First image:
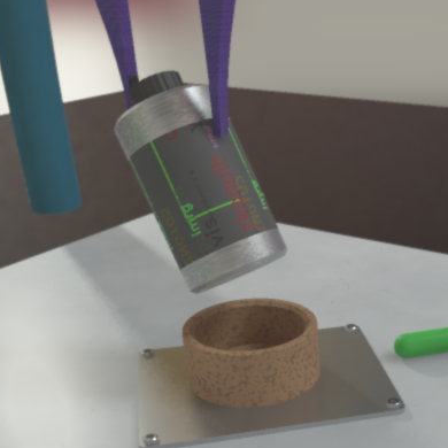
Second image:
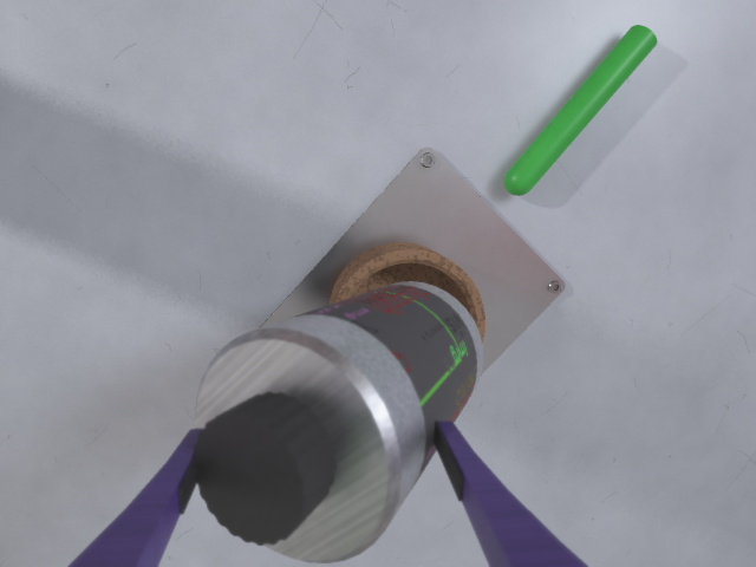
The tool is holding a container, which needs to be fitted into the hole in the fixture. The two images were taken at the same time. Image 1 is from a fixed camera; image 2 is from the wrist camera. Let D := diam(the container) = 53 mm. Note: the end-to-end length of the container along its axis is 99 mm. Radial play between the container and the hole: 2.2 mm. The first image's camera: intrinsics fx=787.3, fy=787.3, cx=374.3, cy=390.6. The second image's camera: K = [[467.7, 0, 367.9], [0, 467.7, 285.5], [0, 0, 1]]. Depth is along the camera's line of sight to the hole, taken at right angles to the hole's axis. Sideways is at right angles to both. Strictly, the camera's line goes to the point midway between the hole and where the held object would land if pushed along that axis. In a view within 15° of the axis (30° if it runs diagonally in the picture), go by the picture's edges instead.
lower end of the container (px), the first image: [240, 274]
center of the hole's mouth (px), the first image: [250, 324]
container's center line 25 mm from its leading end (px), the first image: [219, 227]
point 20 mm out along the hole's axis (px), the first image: [246, 288]
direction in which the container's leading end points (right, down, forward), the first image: [0.40, 0.90, 0.16]
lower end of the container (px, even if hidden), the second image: [414, 349]
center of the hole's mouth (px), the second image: [408, 328]
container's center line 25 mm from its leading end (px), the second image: [390, 368]
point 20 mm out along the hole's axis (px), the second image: [417, 343]
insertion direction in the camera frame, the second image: [-0.09, -0.20, 0.98]
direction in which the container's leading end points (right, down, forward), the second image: [0.41, -0.13, 0.90]
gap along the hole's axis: 27 mm
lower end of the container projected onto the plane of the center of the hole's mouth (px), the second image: [402, 328]
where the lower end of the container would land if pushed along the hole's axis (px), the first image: [246, 323]
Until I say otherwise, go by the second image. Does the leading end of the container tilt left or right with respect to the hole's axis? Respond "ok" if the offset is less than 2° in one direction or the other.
right
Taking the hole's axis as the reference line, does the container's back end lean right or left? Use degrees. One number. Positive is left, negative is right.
23.6
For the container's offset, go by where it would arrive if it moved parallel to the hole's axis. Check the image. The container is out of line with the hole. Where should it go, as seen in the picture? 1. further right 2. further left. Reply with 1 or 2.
1
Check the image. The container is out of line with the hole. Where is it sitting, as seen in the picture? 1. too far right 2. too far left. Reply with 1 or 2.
2
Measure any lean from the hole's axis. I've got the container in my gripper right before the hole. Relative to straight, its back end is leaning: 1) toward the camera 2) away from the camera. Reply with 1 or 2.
1
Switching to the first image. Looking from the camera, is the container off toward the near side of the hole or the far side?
Far side
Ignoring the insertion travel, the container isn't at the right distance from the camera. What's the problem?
It's too far from the camera.
